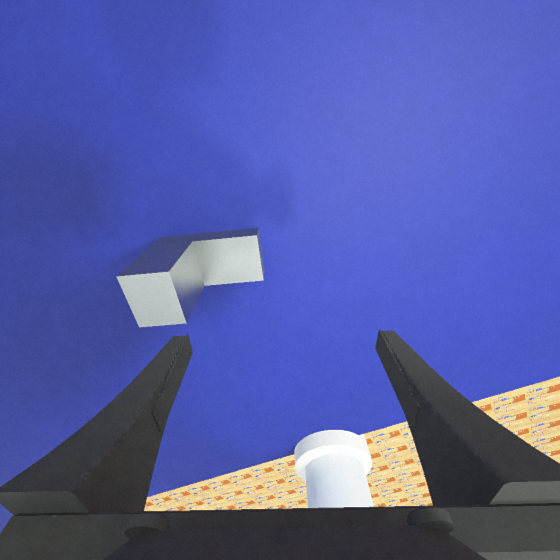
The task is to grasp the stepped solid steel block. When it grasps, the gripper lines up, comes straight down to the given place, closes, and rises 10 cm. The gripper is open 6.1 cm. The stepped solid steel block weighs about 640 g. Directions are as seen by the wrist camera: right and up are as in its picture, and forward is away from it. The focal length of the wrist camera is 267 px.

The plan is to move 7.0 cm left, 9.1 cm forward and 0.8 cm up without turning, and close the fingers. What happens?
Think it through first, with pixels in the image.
Open fingertips: [131, 298] and [222, 296]
Their height above the table: 3.3 cm
Way in: clear.
The fingers overlap it by 2.6 cm from their tips.
Width at the pads: 2.8 cm
Once gripped, the pads press on it head-on.
Weight: about 640 g
Center of mass: [190, 269], 1.9 cm horizontally from the middle of where it's gripped
The pads can hold that.
Answer: It's held firmly, and lifts cleanly.

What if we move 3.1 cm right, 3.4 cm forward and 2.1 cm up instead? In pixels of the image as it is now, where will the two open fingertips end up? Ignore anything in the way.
[283, 279] and [418, 275]

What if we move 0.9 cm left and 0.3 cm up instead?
[162, 335] and [348, 331]

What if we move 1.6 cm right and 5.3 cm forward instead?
[255, 319] and [371, 316]

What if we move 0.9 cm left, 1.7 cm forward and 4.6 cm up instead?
[183, 216] and [338, 212]
